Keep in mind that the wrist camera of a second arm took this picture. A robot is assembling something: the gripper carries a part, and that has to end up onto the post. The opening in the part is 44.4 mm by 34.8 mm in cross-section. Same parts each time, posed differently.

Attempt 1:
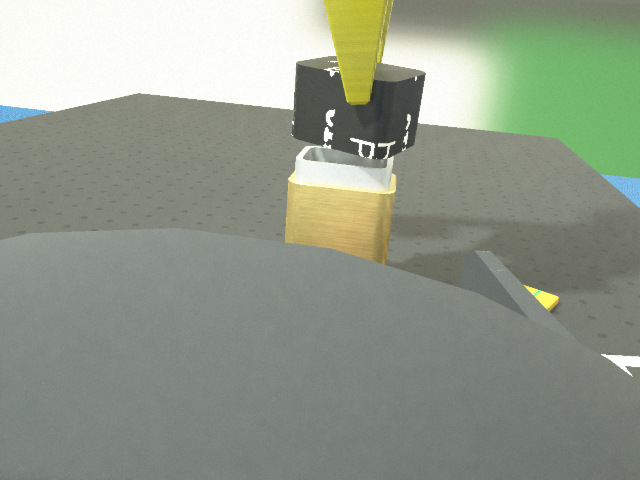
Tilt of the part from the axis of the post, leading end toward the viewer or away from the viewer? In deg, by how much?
5 degrees away
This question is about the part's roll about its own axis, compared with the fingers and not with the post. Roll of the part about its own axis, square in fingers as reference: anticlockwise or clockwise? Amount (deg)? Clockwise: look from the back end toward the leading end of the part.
24 degrees clockwise
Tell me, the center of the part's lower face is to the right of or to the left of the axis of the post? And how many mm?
2.4 mm right
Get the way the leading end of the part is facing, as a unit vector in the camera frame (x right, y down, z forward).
[-0.08, 0.89, 0.45]

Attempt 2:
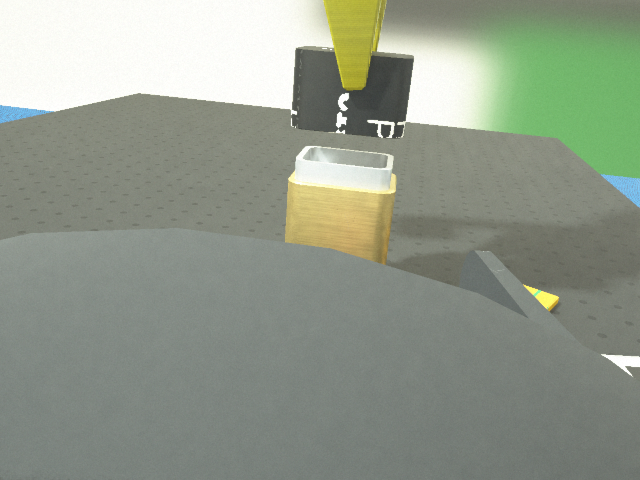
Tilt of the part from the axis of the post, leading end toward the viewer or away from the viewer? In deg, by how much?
0 degrees
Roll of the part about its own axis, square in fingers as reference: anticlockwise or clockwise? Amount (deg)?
0 degrees
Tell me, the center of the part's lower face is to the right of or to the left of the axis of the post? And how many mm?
0.0 mm
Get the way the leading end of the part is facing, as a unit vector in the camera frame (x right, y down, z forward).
[-0.08, 0.93, 0.37]

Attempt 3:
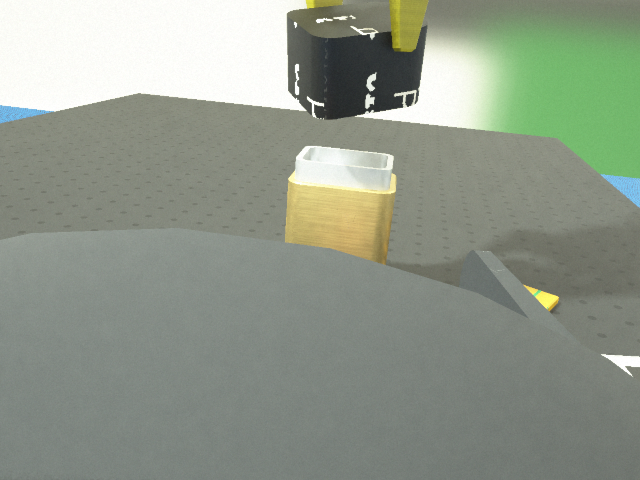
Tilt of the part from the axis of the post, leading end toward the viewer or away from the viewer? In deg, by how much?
16 degrees away
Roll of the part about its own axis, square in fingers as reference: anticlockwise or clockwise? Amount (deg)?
15 degrees clockwise
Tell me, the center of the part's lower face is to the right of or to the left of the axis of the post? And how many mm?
0.2 mm left
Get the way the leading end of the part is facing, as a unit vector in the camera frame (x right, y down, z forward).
[-0.01, 0.79, 0.61]

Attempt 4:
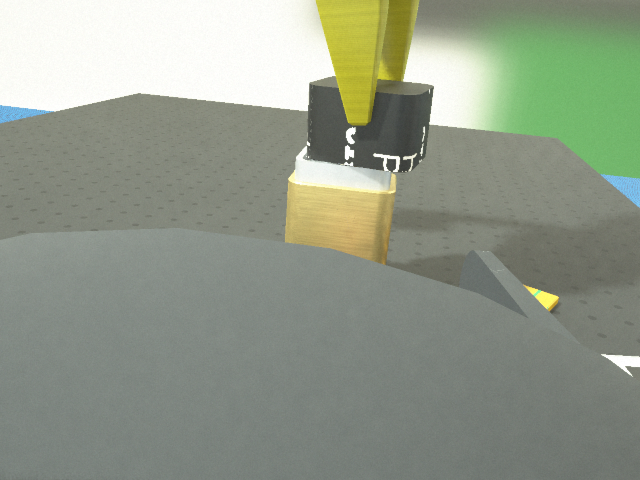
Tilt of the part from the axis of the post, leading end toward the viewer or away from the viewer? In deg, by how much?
2 degrees away
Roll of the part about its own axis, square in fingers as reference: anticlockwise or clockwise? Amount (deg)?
0 degrees
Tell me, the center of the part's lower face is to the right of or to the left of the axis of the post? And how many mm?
9.3 mm right
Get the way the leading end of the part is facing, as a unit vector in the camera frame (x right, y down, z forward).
[-0.05, 0.92, 0.40]

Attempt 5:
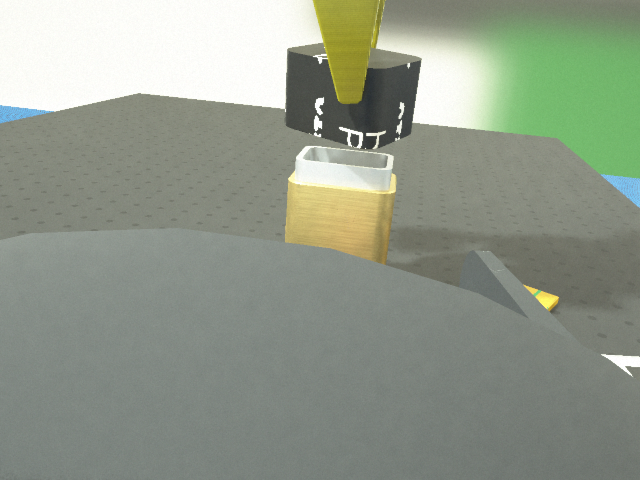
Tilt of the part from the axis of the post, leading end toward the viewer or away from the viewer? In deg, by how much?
7 degrees away
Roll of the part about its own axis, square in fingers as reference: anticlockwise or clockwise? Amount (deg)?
29 degrees clockwise
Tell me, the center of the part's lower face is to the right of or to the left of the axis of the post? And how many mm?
0.6 mm left
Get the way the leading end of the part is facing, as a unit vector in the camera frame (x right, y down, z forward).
[-0.06, 0.88, 0.48]

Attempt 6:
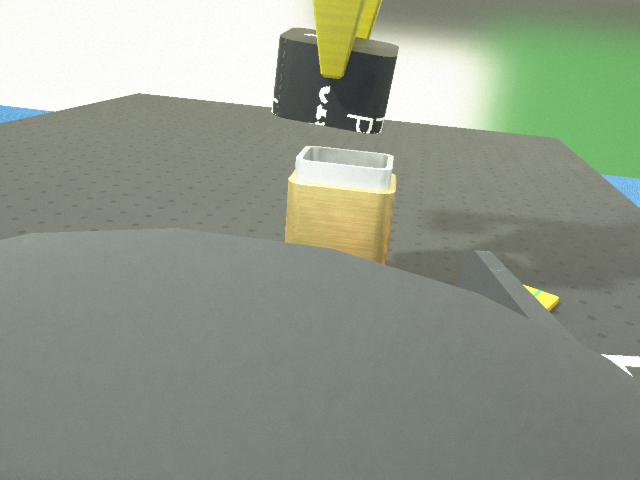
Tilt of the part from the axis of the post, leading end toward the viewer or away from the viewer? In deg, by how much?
7 degrees away
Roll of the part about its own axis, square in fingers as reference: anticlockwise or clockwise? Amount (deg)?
4 degrees anticlockwise
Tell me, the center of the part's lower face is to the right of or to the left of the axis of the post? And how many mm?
9.1 mm left
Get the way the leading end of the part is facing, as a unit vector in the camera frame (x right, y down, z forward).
[-0.14, 0.87, 0.47]

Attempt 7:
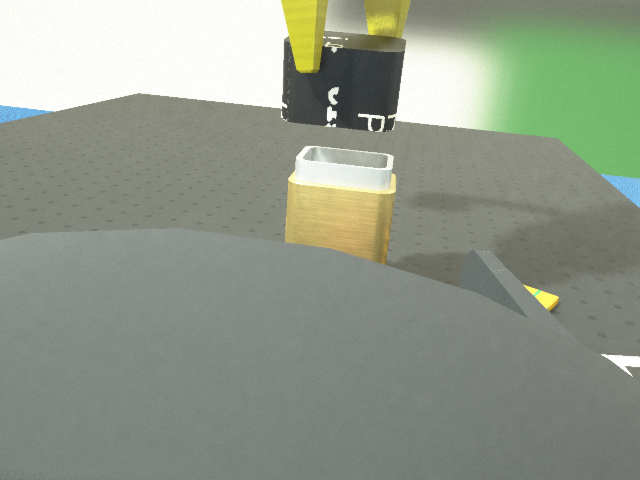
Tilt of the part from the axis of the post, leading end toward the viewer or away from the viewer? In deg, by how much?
7 degrees away
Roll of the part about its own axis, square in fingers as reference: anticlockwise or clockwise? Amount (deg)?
31 degrees anticlockwise
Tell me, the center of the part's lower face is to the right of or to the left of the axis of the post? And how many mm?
4.2 mm left
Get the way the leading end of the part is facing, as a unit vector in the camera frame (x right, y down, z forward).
[-0.06, 0.87, 0.48]

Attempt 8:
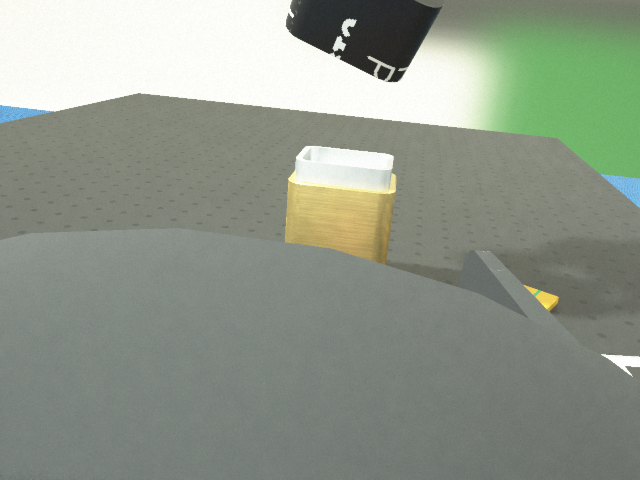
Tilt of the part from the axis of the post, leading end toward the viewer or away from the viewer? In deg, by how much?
29 degrees away
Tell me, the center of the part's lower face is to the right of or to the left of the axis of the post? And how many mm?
2.7 mm left
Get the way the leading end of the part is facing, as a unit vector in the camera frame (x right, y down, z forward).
[-0.33, 0.57, 0.75]
